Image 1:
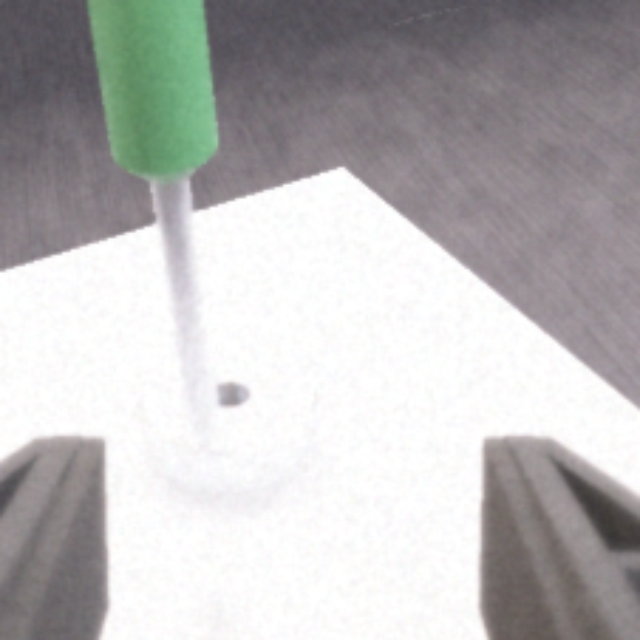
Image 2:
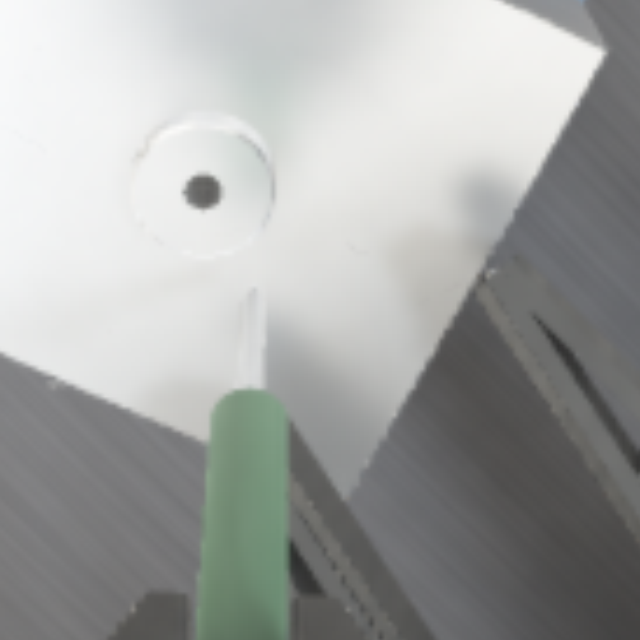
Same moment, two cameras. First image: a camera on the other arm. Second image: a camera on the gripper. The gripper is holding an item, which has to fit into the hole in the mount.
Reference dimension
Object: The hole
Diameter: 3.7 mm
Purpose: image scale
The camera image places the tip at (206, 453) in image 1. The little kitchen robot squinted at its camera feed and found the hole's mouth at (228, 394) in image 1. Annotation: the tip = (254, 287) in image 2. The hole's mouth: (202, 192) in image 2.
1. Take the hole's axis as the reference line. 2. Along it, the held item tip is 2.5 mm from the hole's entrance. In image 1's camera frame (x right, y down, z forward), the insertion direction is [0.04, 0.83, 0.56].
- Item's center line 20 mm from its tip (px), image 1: (174, 214)
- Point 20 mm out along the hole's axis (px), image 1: (211, 165)
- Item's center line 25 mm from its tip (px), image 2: (249, 422)
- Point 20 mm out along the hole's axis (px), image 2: (194, 277)
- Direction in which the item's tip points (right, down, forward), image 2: [-0.02, -0.35, 0.94]
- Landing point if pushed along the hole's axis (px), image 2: (254, 277)
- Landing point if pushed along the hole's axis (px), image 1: (209, 480)

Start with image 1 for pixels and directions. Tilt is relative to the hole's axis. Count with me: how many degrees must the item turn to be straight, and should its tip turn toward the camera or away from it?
2 degrees, toward the camera.

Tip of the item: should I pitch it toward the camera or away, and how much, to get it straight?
Toward, 2°

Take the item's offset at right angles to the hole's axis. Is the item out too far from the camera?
No

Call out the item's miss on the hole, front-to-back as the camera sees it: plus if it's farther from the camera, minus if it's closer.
-9.8 mm

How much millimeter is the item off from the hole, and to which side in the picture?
2.0 mm to the left

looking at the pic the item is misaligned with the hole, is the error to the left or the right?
to the left

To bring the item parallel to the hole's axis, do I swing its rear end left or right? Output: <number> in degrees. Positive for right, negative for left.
2
